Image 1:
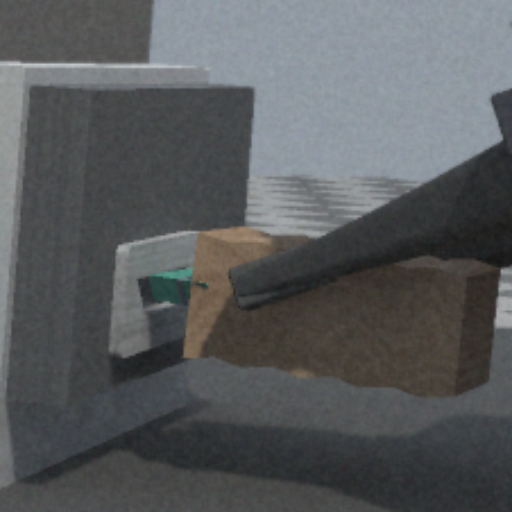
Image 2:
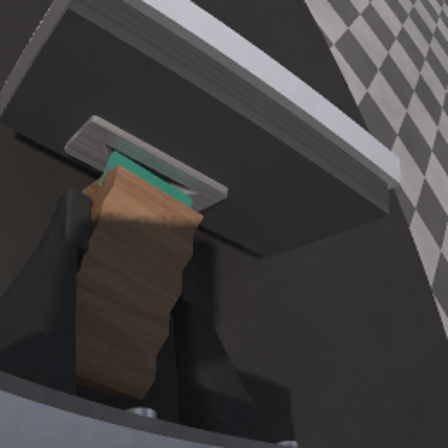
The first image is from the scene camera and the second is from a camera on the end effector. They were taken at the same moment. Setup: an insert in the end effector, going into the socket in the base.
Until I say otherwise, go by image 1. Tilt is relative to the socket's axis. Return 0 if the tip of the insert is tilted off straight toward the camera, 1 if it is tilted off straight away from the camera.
1
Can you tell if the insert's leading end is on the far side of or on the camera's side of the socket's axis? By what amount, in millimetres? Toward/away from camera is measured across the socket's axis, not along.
Far side, 0.6 mm
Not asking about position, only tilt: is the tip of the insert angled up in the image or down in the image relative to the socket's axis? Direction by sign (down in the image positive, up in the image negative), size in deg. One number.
-3
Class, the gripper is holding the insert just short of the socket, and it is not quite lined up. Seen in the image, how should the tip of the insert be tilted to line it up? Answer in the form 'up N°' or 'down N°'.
down 3°
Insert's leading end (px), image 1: (173, 283)
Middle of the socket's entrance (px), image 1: (163, 291)
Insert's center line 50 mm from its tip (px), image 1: (439, 325)
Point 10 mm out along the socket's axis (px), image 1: (216, 297)
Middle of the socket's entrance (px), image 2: (145, 173)
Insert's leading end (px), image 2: (150, 177)
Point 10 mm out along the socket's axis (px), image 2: (137, 205)
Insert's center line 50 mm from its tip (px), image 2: (86, 352)
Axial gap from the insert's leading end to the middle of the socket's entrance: 1.5 mm
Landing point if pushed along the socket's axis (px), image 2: (151, 173)
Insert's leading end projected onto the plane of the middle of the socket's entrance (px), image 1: (165, 282)
